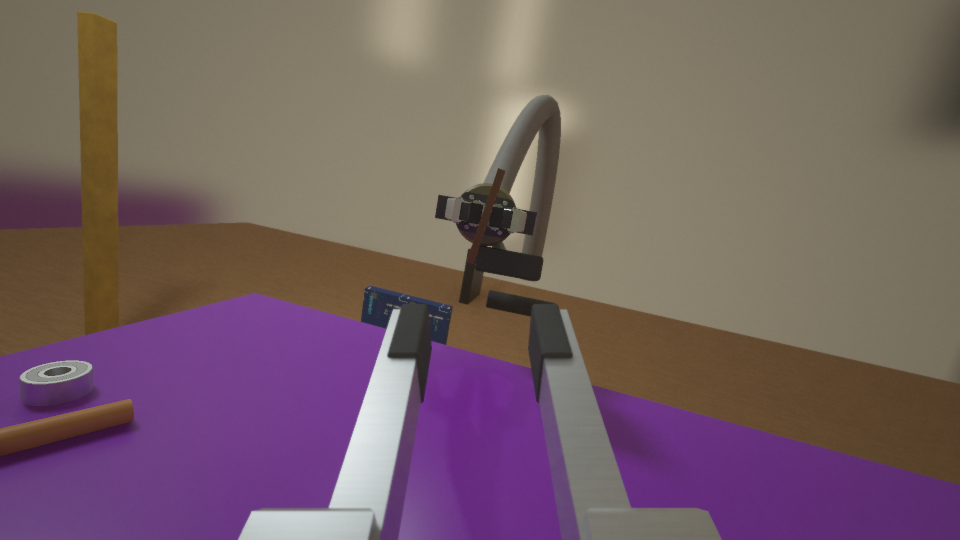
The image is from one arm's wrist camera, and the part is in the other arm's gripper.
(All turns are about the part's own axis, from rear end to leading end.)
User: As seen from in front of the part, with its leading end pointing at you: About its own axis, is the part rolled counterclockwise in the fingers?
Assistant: No
